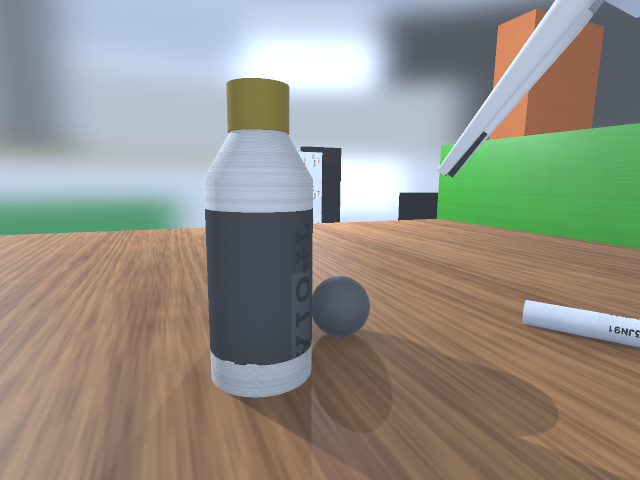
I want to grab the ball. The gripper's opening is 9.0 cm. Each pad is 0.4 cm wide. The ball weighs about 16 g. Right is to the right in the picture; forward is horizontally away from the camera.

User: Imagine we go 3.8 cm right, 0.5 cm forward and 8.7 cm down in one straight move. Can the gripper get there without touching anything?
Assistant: Yes
